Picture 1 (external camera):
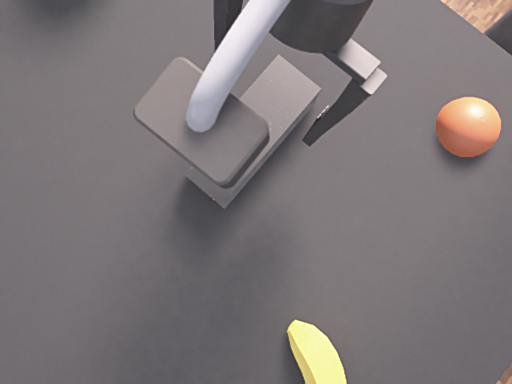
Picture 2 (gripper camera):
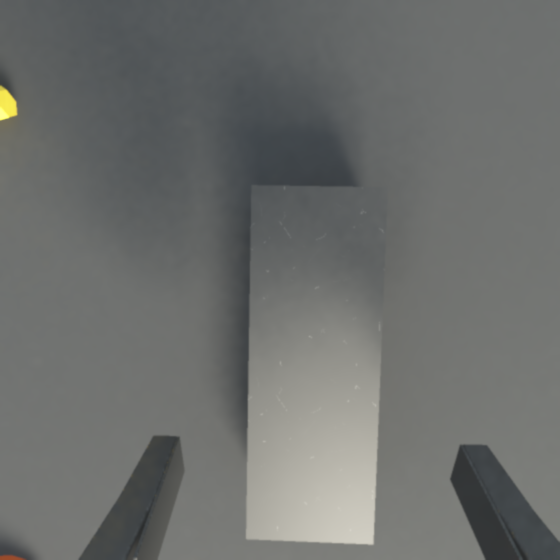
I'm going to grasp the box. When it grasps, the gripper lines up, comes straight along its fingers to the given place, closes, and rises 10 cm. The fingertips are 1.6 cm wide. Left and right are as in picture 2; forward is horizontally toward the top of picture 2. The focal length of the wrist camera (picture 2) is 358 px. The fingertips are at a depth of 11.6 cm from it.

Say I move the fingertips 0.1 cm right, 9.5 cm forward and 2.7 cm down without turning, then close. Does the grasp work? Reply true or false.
true

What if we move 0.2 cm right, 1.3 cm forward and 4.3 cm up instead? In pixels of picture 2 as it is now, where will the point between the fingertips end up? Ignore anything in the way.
(345, 515)

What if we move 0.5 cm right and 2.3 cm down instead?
(324, 425)

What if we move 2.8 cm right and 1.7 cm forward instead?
(405, 408)

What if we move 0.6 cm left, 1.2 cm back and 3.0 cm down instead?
(297, 444)
